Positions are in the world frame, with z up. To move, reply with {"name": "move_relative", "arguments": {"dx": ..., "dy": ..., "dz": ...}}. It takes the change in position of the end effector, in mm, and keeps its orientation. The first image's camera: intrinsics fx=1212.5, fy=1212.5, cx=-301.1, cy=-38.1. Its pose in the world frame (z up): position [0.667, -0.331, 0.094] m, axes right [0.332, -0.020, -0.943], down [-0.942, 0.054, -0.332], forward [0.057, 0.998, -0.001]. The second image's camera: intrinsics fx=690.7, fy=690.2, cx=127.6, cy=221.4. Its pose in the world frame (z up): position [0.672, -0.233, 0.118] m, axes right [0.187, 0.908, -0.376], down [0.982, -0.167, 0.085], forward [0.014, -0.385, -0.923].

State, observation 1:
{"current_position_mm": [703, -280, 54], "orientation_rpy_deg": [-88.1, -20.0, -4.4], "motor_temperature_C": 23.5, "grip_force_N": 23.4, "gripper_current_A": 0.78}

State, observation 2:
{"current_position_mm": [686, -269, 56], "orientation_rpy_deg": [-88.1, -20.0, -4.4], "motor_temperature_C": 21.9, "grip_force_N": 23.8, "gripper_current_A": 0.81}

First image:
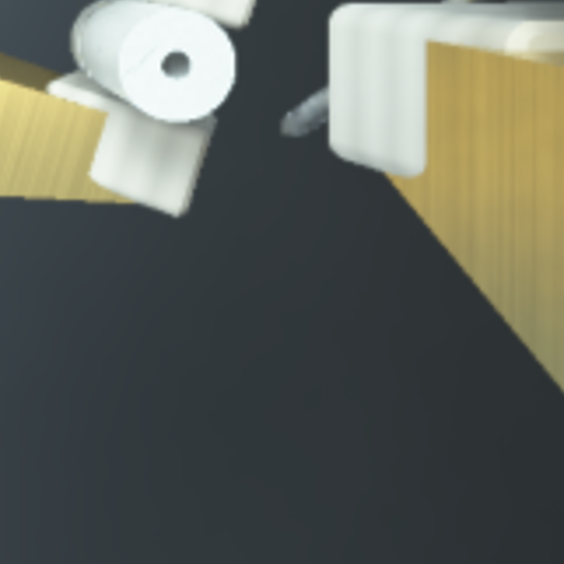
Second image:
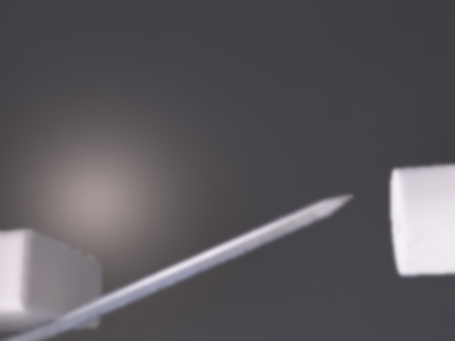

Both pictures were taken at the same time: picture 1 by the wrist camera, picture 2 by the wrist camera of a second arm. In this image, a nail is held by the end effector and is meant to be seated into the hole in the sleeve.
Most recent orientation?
[-88.1, -20.0, -4.4]
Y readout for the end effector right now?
-269 mm
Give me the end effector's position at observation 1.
[703, -280, 54]
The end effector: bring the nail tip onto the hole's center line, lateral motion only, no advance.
{"name": "move_relative", "arguments": {"dx": 2, "dy": 1, "dz": 8}}
